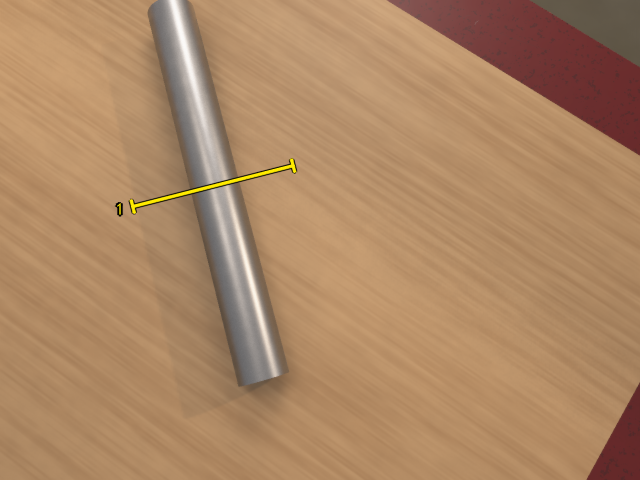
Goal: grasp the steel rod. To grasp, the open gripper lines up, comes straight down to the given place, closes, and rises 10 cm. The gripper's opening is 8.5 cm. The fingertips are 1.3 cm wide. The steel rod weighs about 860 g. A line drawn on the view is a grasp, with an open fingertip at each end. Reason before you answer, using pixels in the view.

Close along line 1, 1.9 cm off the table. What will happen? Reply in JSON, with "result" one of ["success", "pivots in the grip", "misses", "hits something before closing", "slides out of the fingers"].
Open fingertips: [132, 206] and [293, 165]
Way in: clear.
The fingers overlap it by 0.7 cm from their tips.
They meet a corner or a slope.
That's too steep for friction to hold.
Answer: {"result": "slides out of the fingers"}
